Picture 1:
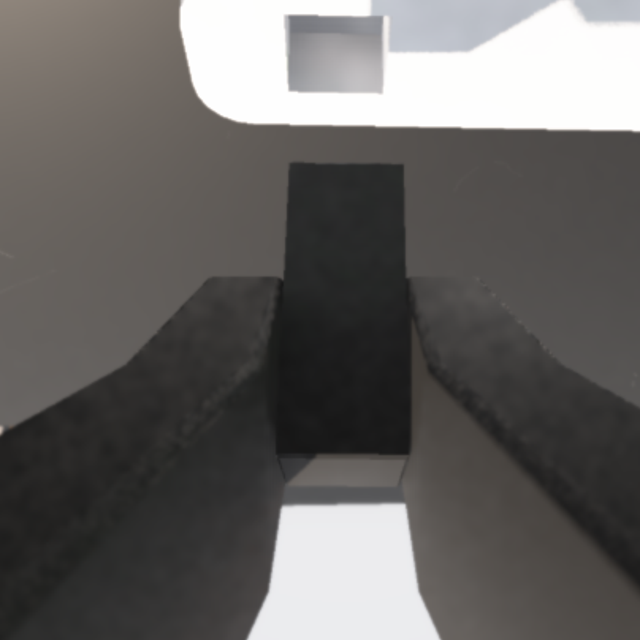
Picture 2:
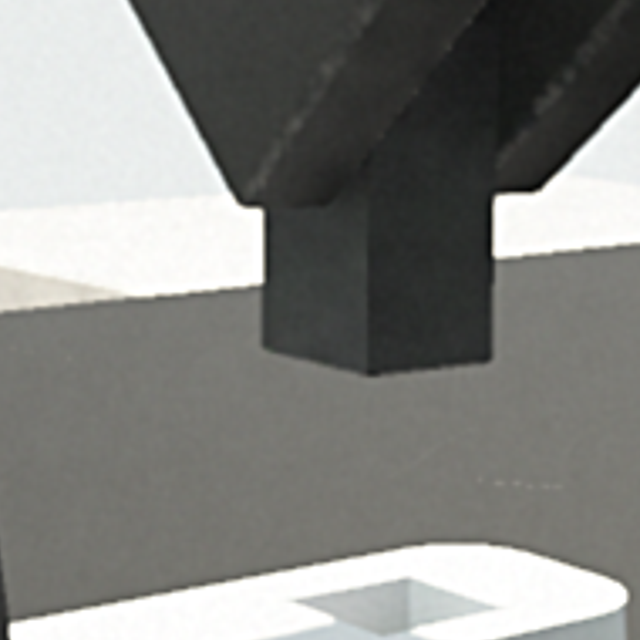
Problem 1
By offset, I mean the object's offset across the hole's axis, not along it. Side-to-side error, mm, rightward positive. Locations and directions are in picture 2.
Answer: -1.3 mm
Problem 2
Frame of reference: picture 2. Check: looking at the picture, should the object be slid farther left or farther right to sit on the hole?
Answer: Farther right
